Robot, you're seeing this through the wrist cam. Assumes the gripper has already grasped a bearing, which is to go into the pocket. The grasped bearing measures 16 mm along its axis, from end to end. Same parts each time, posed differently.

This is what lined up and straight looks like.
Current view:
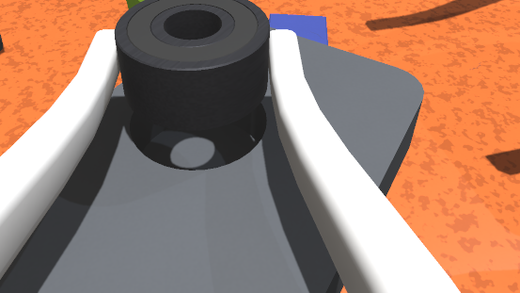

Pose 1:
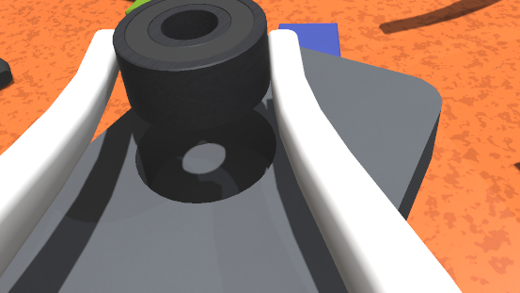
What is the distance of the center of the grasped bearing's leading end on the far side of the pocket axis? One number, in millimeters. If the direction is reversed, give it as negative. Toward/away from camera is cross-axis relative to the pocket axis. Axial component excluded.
+6.9

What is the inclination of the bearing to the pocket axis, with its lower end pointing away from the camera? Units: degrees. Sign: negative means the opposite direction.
0.0

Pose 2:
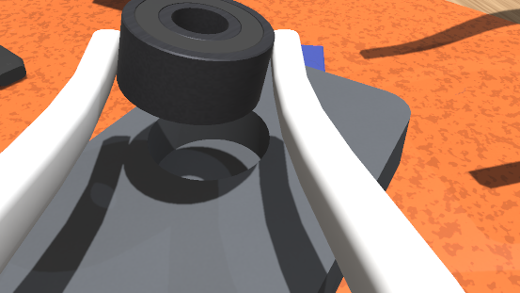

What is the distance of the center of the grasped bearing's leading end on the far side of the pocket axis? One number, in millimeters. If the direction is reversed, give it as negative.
-10.1

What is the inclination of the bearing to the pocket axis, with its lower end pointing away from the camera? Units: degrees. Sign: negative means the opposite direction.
-0.8

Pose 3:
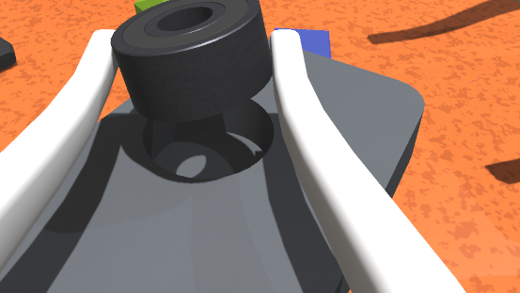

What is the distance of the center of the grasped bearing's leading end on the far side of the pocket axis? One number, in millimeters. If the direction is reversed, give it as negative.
-3.6

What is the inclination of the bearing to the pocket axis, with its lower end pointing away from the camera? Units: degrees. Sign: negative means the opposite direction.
-8.2

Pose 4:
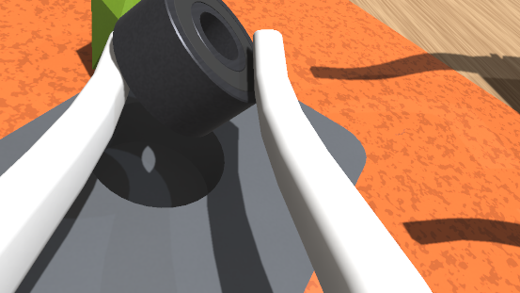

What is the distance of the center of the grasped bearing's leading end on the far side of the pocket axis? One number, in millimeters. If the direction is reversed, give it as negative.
+6.0

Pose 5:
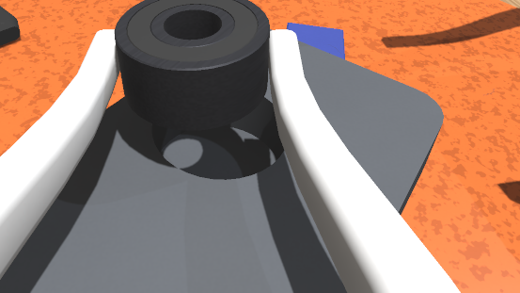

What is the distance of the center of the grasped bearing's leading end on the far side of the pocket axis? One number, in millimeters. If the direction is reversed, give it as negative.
+1.2

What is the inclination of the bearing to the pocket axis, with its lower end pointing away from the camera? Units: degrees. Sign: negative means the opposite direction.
-0.4
